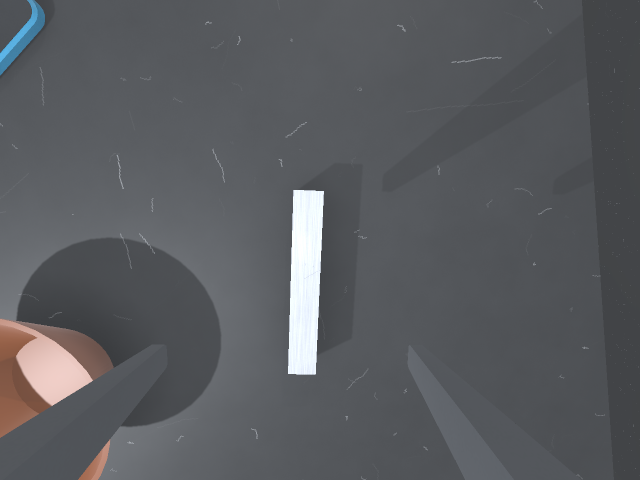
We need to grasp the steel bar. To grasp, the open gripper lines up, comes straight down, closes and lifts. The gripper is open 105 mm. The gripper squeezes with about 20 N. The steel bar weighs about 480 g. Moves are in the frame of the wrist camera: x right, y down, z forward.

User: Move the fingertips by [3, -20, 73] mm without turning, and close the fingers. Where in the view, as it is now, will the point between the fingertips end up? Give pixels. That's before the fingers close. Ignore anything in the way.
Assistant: [305, 282]

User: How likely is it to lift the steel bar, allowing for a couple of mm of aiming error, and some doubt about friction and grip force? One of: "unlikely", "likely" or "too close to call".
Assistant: likely

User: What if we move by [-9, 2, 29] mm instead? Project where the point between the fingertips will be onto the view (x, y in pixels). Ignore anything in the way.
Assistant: [277, 336]
